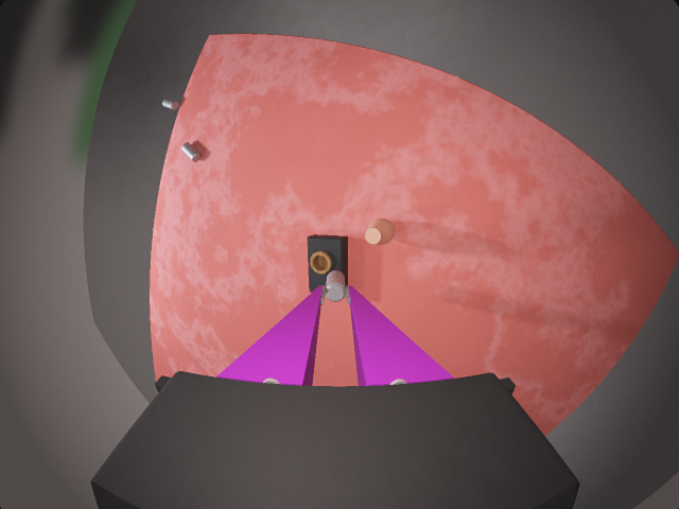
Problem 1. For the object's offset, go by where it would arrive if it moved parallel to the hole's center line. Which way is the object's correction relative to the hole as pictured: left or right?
Left
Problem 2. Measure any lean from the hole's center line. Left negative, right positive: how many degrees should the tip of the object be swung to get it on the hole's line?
22.7°
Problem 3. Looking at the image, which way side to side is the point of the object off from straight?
Left
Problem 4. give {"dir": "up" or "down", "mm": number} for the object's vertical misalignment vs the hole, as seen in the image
{"dir": "down", "mm": 6.8}
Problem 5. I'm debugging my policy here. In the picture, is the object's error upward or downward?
Downward
